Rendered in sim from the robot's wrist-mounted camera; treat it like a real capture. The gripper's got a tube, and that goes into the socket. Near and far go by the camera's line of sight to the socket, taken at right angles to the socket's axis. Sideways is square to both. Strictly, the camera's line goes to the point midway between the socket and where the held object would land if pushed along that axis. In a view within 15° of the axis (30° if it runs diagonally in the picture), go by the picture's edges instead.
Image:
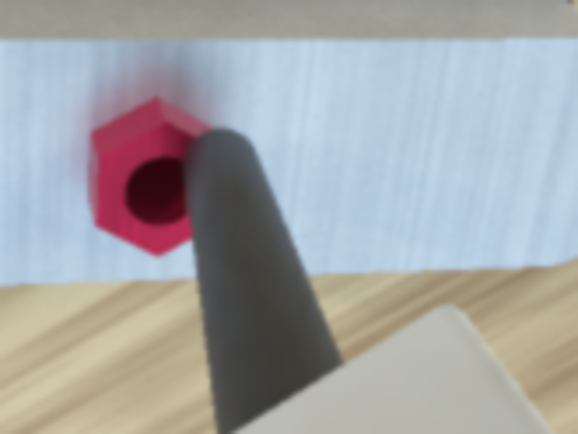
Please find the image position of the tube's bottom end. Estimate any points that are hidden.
[220, 165]
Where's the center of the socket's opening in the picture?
[162, 191]
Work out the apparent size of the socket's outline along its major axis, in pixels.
78 px
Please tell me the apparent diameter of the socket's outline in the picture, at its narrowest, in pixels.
68 px
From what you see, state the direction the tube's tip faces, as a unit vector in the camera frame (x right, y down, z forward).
[0.00, -0.30, 0.95]
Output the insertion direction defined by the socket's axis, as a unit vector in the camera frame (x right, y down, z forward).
[-0.16, -0.52, 0.84]
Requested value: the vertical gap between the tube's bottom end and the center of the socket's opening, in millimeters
1.6 mm
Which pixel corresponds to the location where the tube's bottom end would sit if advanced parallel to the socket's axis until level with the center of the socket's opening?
[217, 159]
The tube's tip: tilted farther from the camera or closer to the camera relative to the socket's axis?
farther
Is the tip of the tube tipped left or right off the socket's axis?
right
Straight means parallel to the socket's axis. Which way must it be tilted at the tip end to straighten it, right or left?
left
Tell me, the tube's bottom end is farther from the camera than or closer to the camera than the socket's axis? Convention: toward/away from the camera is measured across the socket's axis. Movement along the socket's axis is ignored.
closer
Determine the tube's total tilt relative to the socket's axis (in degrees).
17.0°
